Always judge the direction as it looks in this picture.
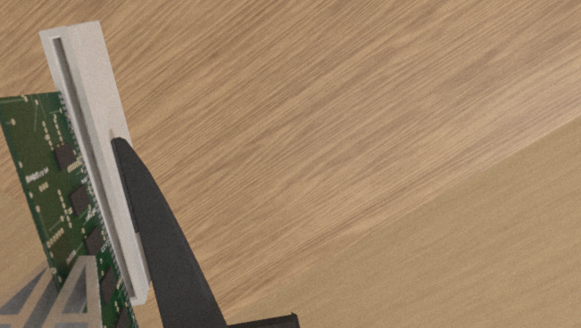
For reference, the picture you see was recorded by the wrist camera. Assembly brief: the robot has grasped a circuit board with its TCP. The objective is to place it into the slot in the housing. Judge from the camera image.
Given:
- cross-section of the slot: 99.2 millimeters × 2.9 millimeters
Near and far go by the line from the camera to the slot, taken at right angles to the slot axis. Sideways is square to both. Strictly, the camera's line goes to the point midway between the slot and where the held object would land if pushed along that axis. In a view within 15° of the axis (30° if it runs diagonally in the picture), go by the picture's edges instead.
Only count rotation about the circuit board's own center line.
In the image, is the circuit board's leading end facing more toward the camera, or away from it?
away

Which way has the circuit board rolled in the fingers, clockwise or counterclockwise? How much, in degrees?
counterclockwise, 16°
